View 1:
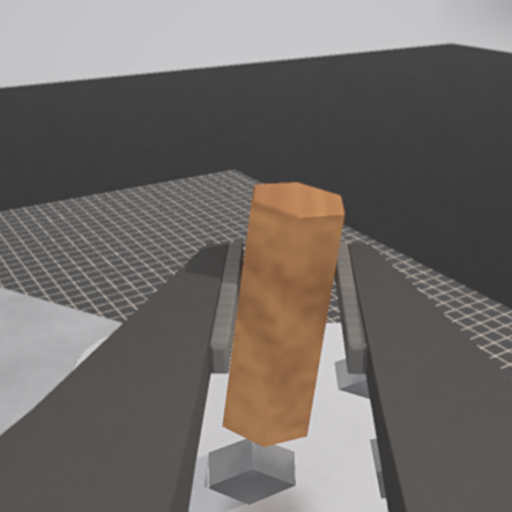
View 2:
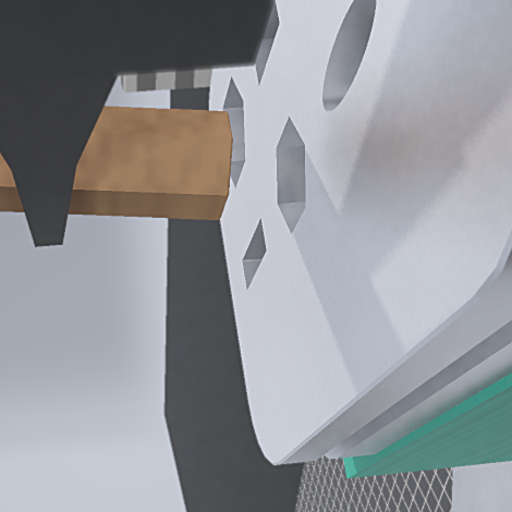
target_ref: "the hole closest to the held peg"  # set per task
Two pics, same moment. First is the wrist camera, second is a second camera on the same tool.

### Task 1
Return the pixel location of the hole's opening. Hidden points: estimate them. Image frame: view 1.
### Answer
(250, 468)
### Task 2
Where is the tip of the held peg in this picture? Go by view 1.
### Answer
(265, 418)
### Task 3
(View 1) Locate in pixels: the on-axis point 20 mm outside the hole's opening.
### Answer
(248, 359)
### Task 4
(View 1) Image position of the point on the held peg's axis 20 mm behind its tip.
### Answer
(282, 304)
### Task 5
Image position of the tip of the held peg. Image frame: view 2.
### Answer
(224, 166)
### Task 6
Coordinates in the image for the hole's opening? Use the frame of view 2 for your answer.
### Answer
(290, 176)
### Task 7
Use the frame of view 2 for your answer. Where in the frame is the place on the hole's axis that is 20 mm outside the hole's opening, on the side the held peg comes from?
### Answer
(154, 187)
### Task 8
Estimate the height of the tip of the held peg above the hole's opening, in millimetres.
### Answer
9.3
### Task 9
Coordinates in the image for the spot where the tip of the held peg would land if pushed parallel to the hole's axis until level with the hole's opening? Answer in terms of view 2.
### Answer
(287, 161)
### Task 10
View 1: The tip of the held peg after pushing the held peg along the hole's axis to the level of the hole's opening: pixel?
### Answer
(265, 467)
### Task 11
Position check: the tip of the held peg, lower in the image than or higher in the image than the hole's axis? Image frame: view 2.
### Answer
Higher
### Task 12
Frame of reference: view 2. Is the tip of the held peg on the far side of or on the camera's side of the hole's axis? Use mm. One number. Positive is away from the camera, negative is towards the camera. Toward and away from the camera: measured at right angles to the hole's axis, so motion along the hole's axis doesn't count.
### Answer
+1.3
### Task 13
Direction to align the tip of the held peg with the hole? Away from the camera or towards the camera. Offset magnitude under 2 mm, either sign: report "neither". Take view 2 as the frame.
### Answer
neither
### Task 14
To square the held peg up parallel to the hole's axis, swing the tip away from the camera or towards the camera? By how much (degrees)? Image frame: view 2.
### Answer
4° away
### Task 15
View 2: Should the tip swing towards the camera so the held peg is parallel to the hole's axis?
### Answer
No
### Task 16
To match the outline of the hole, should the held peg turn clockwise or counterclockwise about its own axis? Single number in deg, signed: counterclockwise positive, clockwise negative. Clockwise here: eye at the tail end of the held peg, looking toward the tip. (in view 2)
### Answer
+1
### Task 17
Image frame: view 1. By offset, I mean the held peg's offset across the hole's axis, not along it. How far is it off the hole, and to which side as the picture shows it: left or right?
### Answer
2.4 mm to the right
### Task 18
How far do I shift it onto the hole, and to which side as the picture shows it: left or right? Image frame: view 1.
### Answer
2.4 mm to the left
